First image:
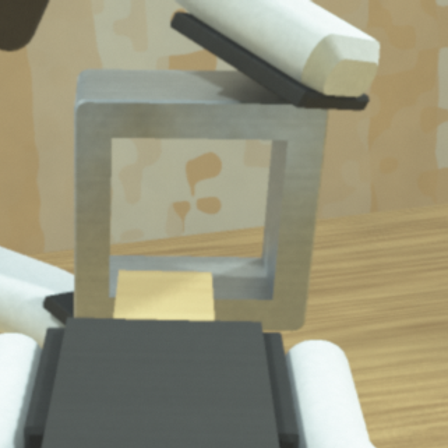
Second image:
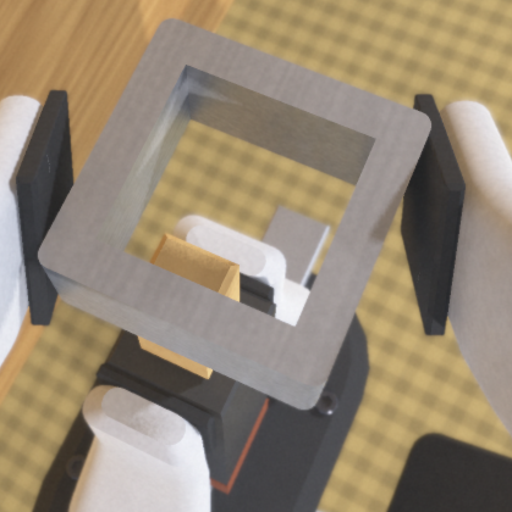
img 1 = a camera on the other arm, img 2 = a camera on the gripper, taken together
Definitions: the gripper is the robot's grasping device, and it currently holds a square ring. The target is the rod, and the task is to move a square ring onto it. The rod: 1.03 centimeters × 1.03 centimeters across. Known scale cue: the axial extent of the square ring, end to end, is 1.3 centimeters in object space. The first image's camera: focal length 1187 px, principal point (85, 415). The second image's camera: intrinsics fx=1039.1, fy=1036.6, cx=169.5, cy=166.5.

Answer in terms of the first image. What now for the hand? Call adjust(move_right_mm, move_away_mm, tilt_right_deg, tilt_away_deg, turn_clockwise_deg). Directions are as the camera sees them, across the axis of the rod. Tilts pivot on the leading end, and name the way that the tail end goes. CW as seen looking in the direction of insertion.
adjust(-3.7, 5.4, 3, 2, 1)
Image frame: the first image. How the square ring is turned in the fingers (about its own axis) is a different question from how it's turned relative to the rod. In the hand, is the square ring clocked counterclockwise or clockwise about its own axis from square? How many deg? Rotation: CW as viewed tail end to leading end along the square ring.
clockwise, 23.0°
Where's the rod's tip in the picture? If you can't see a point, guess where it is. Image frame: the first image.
(164, 310)
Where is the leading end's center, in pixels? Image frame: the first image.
(195, 221)
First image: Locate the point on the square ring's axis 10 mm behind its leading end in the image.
(190, 192)
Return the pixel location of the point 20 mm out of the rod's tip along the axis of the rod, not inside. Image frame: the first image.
(165, 246)
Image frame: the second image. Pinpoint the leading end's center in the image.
(236, 232)
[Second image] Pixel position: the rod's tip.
(183, 282)
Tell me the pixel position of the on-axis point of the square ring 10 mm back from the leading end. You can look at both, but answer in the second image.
(237, 200)
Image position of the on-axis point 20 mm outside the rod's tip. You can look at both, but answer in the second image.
(174, 219)
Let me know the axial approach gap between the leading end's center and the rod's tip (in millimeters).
14.2 mm
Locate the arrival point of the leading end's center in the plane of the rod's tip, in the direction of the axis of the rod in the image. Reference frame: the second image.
(237, 275)
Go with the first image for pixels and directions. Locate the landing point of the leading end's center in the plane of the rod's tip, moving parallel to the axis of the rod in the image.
(196, 265)
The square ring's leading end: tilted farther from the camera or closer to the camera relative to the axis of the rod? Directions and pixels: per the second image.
farther
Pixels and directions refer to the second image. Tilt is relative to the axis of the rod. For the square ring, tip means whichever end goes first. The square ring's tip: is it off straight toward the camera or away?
Away, by 3.1°.
